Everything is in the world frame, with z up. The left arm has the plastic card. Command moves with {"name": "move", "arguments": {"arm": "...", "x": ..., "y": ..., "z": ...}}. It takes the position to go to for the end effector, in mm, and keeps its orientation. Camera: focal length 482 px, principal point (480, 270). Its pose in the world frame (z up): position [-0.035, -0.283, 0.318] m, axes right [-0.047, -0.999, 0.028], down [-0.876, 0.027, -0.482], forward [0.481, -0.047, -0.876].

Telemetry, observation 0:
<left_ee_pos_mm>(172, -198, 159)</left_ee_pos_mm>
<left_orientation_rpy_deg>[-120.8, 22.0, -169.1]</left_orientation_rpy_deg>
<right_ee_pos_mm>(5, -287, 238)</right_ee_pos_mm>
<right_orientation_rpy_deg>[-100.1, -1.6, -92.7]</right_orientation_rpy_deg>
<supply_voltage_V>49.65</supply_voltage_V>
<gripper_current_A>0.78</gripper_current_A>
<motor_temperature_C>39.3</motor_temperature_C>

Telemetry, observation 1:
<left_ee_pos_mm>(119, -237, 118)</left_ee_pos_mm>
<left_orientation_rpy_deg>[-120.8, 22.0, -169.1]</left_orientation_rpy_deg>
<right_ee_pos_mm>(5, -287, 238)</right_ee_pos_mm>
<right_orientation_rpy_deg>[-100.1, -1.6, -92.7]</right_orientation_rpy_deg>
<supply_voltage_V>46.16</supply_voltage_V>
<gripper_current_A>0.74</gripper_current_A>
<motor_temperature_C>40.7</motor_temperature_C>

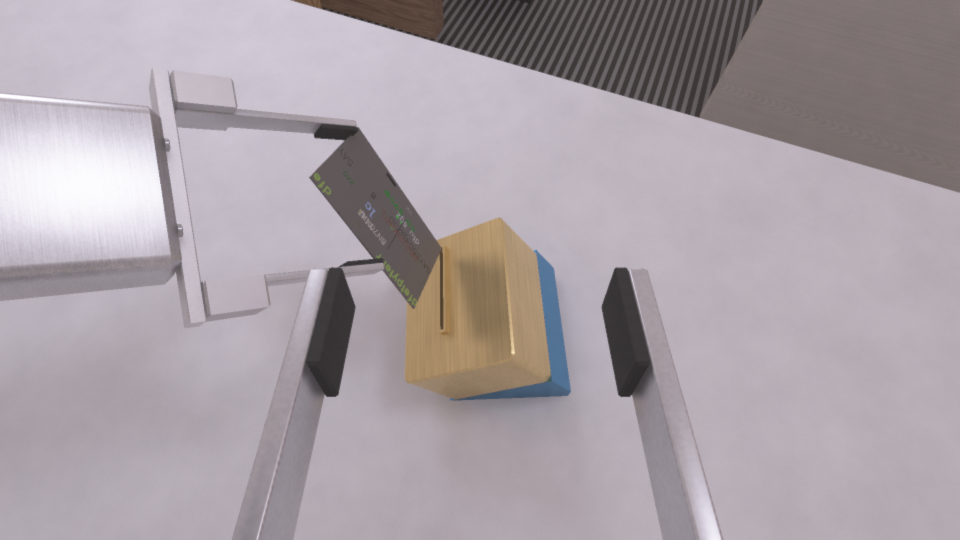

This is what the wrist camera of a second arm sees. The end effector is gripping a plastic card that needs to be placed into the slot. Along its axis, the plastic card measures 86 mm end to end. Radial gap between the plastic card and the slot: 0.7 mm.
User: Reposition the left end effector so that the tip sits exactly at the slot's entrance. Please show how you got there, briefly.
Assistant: Now at (119, -237, 118)
Move by (0, -7, -14)
x: 119 + 0 = 119
y: -237 - 7 = -244
z: 118 - 14 = 104
So: {"name": "move", "arguments": {"arm": "left", "x": 119, "y": -244, "z": 104}}
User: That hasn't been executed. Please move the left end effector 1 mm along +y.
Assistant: {"name": "move", "arguments": {"arm": "left", "x": 119, "y": -236, "z": 118}}
